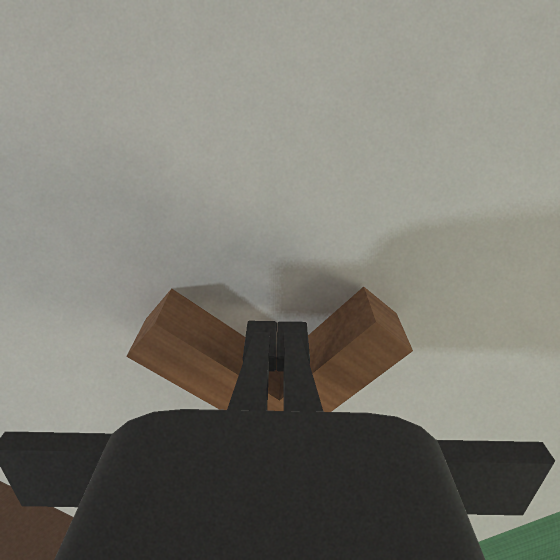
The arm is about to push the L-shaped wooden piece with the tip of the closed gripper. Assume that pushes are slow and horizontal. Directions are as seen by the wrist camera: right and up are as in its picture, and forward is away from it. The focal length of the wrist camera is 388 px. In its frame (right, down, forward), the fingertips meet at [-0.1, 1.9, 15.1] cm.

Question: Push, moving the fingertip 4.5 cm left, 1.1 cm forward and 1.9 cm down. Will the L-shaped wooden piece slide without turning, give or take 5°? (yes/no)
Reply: no

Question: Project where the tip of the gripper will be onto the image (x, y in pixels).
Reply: [169, 370]

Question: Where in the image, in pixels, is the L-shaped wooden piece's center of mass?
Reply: [272, 364]

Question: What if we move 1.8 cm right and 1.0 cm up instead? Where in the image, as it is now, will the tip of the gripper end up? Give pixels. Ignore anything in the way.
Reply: [323, 303]

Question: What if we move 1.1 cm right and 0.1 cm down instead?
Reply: [304, 331]

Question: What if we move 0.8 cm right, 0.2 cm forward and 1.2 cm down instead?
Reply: [297, 357]

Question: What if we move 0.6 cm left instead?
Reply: [261, 327]
